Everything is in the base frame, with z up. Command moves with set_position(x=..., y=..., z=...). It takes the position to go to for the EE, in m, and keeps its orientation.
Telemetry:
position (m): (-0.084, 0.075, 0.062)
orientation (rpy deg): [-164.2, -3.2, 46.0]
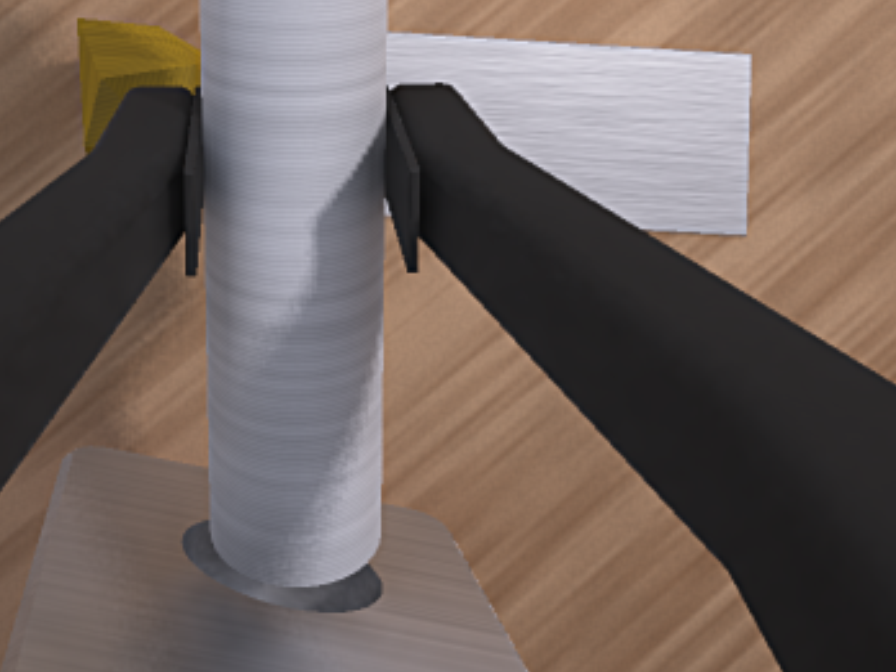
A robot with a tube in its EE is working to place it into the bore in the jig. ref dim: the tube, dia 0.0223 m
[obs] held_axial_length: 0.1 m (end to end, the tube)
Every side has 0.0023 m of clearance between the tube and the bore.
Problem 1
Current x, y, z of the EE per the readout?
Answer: (-0.084, 0.075, 0.062)
